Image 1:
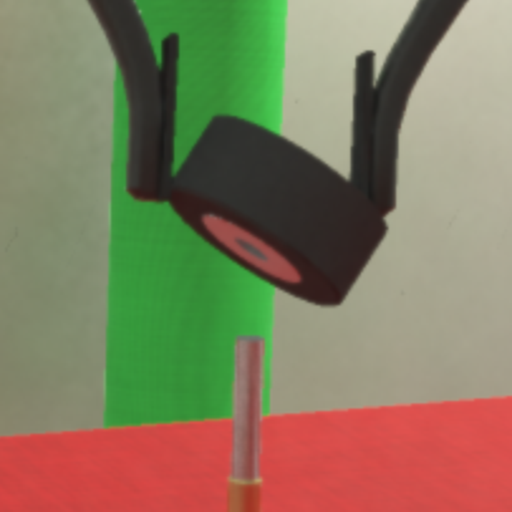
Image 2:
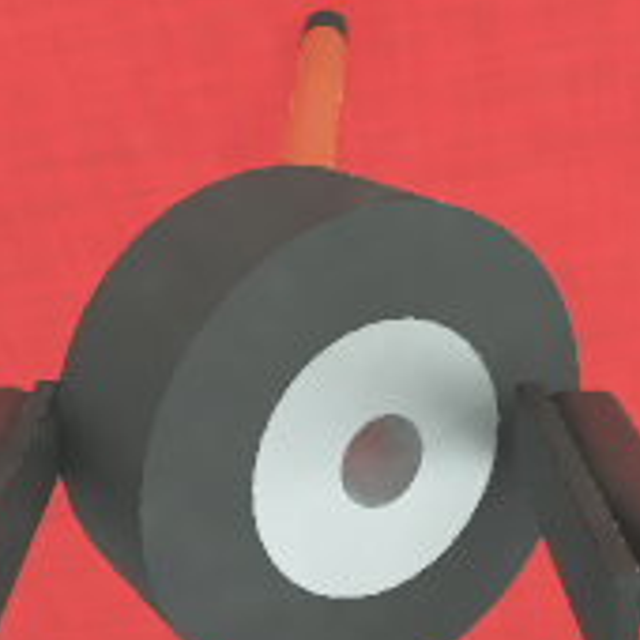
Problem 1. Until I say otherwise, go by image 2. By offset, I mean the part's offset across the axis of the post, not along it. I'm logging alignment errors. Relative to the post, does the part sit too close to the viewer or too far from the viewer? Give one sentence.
It sits too close to the viewer.
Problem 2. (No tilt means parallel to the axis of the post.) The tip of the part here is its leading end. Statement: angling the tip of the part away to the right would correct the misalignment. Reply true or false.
true
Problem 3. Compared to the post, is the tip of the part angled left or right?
Left.
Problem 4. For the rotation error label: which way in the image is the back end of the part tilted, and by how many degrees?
Right, 33°
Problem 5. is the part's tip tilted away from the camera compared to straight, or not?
yes
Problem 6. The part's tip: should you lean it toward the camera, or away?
toward
